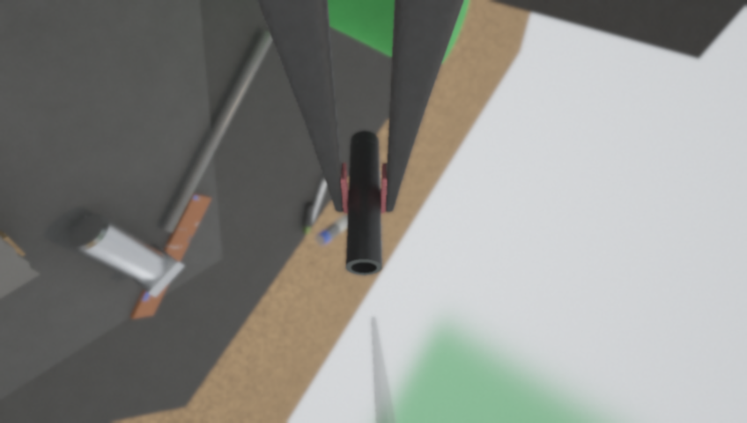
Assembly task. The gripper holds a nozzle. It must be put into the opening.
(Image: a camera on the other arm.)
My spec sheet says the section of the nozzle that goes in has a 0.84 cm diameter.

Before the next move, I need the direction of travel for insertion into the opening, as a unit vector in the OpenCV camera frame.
[0.00, -0.83, 0.56]
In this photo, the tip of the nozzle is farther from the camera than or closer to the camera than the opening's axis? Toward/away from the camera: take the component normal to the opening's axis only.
Closer
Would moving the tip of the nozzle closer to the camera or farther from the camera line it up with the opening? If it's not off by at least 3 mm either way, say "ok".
Farther
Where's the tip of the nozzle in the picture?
(373, 317)
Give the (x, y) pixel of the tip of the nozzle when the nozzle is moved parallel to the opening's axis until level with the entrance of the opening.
(372, 262)
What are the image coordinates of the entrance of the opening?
(363, 267)
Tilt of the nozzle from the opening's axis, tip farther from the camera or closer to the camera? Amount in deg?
Farther, 4°
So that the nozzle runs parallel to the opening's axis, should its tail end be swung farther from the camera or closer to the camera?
Farther
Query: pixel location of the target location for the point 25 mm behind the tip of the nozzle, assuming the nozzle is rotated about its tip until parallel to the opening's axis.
(374, 411)
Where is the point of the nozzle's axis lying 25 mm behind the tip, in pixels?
(384, 409)
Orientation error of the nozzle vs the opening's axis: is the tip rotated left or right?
Left
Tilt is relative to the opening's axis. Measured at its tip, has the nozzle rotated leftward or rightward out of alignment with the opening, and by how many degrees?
Leftward, 6°
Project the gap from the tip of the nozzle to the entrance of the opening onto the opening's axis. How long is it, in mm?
18.0 mm
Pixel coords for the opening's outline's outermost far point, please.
(364, 273)
